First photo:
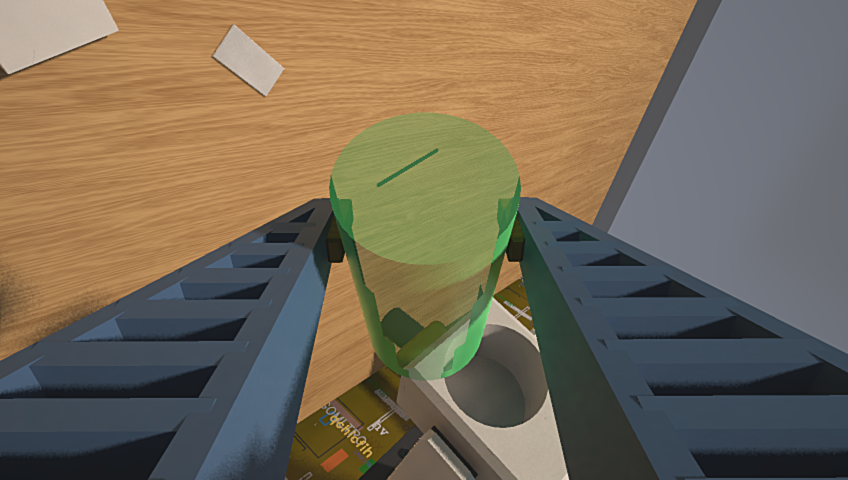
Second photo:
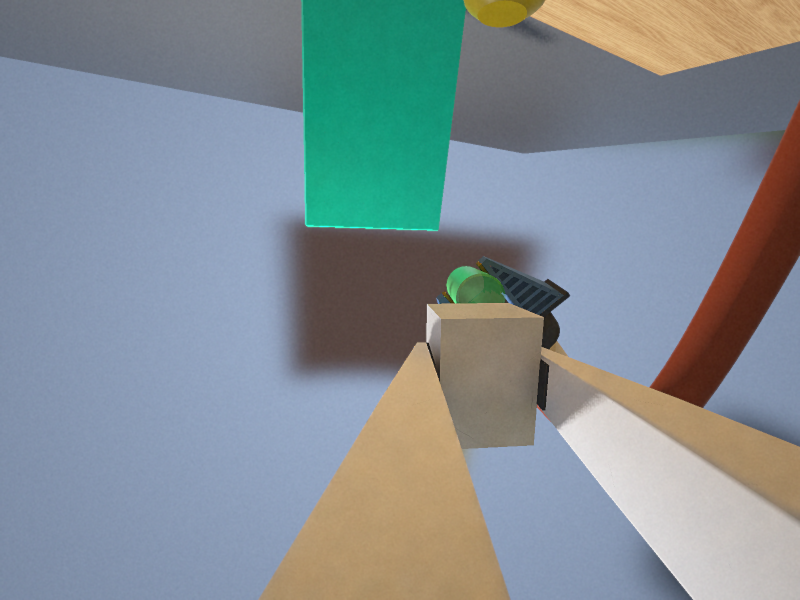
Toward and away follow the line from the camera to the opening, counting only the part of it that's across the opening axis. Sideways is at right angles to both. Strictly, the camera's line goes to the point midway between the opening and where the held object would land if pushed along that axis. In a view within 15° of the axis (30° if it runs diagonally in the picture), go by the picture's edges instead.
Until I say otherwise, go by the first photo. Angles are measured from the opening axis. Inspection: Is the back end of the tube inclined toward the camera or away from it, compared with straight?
The back end is inclined 7° toward the camera.
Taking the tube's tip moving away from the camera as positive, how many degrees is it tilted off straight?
7°
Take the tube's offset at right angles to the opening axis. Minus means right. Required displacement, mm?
-21.7 mm
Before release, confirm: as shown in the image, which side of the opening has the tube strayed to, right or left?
Left
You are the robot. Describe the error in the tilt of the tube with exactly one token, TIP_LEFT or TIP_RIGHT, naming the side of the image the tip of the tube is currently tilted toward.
TIP_RIGHT
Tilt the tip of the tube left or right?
Left
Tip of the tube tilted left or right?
Right
